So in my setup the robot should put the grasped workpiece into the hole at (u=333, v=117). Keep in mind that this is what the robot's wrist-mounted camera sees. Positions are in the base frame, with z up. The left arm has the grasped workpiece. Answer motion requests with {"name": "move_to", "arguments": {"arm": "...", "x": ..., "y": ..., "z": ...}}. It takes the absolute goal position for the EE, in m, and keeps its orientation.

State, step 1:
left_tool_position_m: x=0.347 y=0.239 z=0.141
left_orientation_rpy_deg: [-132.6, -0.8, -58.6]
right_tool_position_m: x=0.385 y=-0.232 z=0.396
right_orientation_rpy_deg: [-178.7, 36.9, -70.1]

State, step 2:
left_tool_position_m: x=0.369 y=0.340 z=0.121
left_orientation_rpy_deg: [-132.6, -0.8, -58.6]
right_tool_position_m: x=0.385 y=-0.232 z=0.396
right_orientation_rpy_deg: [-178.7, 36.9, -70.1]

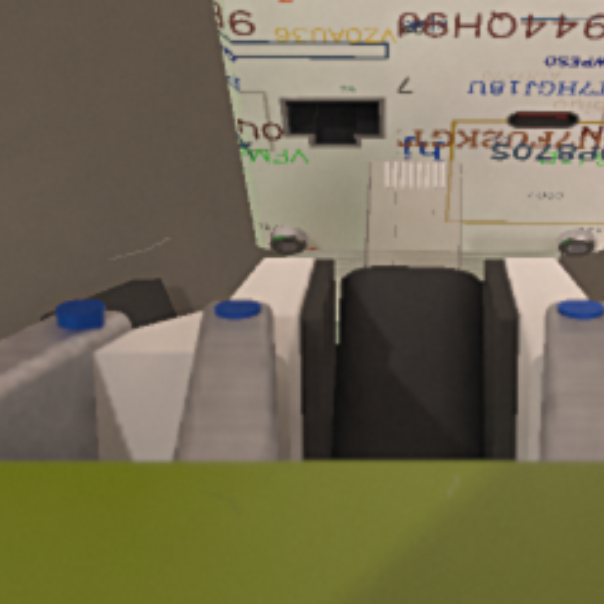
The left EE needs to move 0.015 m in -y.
{"name": "move_to", "arguments": {"arm": "left", "x": 0.369, "y": 0.325, "z": 0.121}}
